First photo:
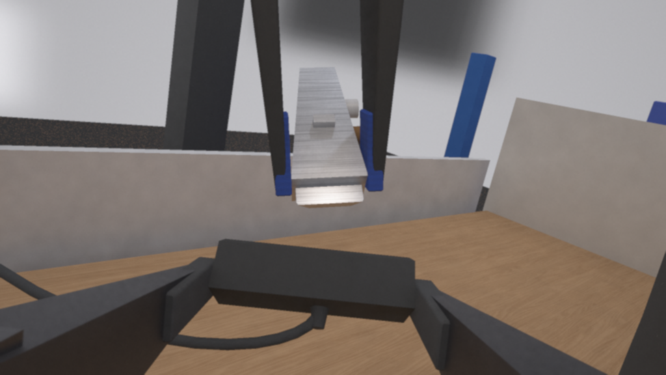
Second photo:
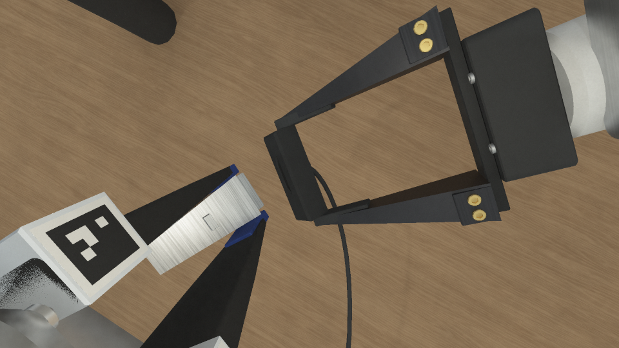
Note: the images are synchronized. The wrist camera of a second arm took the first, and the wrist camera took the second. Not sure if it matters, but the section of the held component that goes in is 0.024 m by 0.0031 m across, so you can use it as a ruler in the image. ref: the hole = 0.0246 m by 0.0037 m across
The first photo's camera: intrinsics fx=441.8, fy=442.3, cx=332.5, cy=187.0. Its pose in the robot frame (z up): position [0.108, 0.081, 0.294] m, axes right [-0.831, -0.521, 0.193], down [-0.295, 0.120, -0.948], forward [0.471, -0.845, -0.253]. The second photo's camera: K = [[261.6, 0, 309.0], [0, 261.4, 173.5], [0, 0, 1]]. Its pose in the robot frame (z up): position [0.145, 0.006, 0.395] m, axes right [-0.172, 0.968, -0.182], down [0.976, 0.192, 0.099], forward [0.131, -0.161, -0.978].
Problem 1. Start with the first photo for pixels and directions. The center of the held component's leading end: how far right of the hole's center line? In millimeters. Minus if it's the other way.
0.0
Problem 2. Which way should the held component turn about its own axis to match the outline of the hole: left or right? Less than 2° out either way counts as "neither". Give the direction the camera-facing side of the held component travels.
neither
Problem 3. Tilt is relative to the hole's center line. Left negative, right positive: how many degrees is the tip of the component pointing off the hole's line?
10°
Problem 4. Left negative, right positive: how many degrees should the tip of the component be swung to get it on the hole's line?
-10°
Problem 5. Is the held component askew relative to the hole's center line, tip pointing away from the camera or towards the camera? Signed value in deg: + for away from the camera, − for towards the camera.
0
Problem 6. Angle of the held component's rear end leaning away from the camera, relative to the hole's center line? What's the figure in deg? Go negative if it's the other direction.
0
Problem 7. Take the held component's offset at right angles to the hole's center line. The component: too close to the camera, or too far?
Too far
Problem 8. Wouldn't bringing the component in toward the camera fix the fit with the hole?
Yes
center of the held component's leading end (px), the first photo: (330, 205)
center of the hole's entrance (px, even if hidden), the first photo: (324, 259)
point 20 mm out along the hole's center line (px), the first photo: (330, 205)
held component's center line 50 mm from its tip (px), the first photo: (319, 97)
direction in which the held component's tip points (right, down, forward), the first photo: [0.09, 0.86, -0.50]
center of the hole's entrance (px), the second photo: (282, 175)
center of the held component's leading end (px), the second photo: (252, 189)
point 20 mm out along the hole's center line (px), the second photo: (255, 188)
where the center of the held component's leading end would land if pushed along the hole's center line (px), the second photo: (281, 176)
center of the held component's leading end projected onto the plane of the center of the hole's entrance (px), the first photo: (324, 261)
